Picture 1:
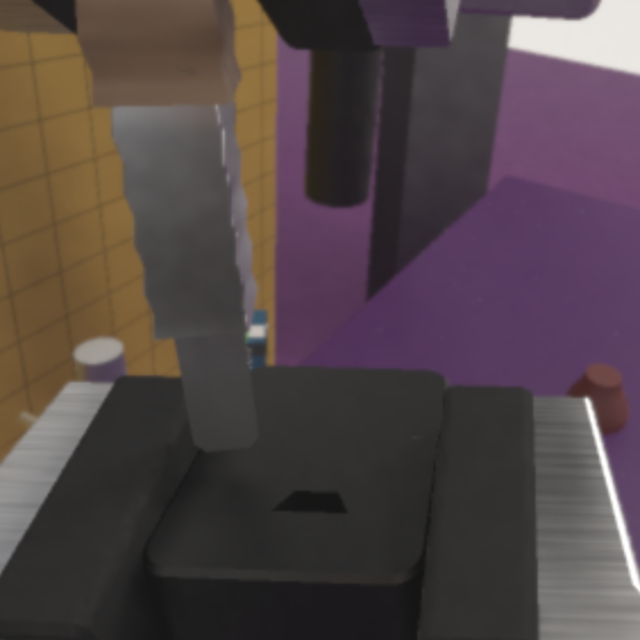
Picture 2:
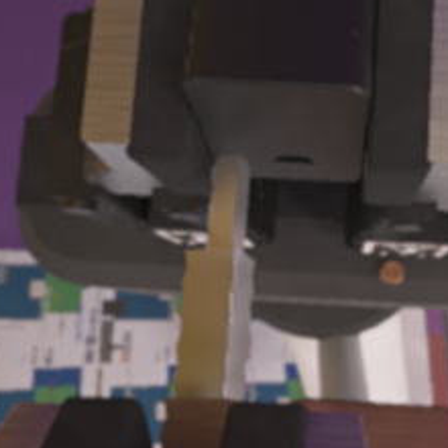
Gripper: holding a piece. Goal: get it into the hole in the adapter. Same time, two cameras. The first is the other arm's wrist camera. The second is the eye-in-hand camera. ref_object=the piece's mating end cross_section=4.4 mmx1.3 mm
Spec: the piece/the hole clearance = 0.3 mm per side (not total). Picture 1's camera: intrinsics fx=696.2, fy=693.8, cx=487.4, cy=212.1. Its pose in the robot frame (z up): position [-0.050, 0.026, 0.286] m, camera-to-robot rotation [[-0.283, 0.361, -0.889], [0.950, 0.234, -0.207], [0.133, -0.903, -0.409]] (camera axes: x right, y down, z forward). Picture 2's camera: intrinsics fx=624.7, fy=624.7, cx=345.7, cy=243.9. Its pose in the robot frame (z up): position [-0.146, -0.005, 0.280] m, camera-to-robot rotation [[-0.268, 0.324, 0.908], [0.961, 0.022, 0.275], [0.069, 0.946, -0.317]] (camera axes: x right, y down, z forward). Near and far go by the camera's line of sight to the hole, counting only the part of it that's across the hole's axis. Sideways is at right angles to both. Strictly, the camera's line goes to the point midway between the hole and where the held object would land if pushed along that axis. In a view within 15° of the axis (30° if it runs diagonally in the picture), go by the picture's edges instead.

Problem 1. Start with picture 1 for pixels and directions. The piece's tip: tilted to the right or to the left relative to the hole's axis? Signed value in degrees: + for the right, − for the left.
-1
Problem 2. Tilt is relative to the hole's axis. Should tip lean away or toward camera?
toward
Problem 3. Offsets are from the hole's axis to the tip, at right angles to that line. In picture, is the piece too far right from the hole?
No
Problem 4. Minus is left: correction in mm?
5 mm
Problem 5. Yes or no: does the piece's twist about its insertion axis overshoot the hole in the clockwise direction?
No
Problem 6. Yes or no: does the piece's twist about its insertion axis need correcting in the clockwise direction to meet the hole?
Yes
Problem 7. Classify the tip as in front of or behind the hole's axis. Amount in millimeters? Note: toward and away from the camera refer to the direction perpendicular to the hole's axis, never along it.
behind, 6 mm
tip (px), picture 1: (229, 445)
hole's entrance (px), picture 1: (313, 501)
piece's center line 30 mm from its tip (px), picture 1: (162, 23)
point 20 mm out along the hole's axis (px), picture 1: (281, 241)
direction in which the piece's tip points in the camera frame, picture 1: [-0.04, 0.90, 0.43]
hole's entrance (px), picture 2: (293, 159)
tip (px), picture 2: (229, 156)
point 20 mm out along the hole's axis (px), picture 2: (279, 328)
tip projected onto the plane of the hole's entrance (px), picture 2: (231, 143)
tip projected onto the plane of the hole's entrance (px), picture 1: (232, 463)
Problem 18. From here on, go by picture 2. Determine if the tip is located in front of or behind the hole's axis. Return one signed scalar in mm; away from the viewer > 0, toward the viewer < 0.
-2
